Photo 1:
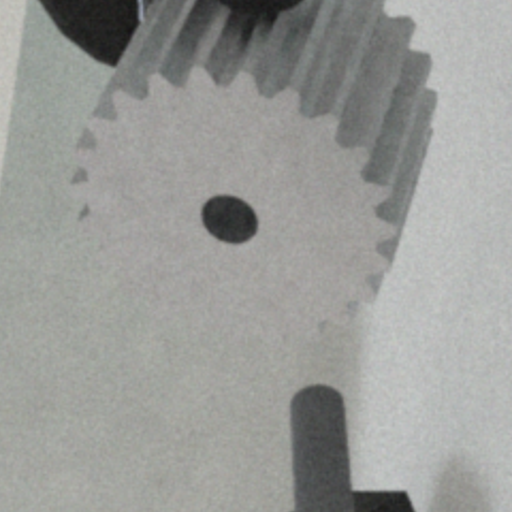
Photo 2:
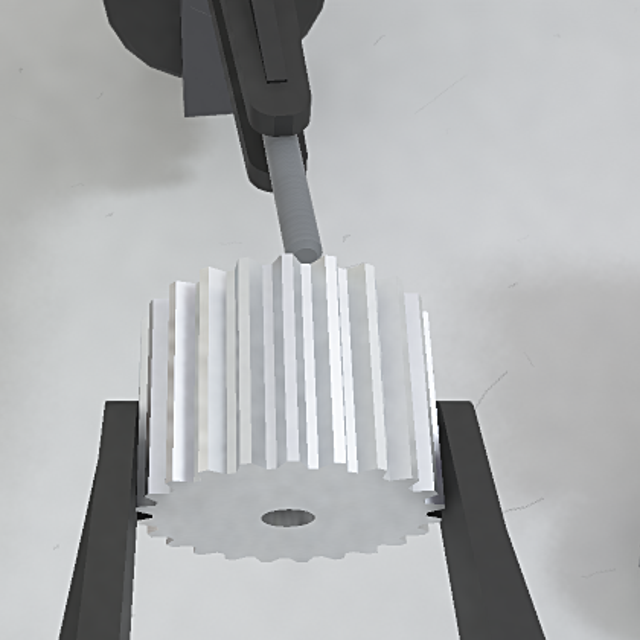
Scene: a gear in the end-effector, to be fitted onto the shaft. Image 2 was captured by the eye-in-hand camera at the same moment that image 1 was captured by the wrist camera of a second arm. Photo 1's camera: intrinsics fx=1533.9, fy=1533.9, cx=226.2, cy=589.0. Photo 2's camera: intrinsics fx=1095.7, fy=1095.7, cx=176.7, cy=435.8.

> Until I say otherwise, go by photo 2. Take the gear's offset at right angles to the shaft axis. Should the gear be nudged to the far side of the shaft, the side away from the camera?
Yes

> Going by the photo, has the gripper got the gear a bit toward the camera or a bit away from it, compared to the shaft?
A bit toward the camera, 9.1 mm.

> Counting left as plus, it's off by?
4.5 mm

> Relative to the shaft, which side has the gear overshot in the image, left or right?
Left

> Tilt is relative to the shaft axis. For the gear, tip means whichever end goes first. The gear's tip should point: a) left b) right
a

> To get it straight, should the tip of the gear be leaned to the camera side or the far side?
Lean it 14° to the far side.

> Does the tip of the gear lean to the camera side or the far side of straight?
It leans to the camera side, by 14°.
